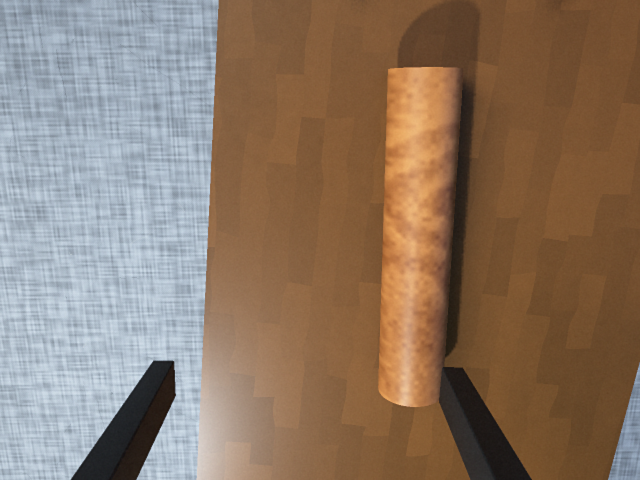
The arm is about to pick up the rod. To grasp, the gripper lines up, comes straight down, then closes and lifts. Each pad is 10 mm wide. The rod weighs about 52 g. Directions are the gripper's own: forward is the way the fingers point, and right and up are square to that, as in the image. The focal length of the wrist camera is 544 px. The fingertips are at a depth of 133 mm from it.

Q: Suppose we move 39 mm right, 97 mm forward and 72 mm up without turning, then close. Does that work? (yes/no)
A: yes

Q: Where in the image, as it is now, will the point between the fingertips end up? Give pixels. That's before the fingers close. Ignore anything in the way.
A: (418, 89)

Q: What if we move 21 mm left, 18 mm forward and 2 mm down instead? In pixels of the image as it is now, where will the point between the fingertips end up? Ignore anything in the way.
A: (233, 352)

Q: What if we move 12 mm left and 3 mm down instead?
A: (258, 393)

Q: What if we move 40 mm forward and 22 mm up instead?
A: (311, 252)

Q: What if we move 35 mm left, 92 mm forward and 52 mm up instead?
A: (222, 136)

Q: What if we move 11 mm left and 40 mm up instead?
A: (263, 221)

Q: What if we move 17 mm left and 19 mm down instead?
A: (239, 449)
